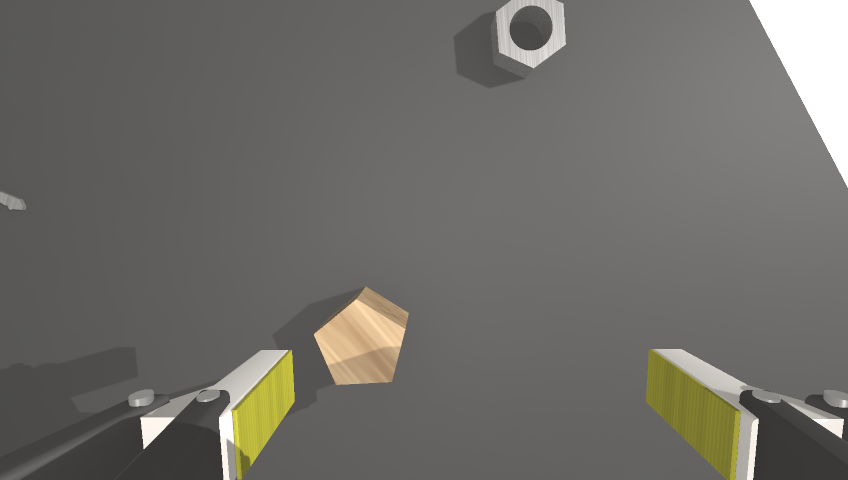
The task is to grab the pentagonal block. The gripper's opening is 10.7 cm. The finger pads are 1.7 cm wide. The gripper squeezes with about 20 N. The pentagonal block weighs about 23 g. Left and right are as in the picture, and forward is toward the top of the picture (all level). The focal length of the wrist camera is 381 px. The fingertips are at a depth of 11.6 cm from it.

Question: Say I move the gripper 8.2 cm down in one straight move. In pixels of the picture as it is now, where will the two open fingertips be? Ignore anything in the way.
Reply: (351, 302) and (558, 301)

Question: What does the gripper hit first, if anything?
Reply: The pentagonal block
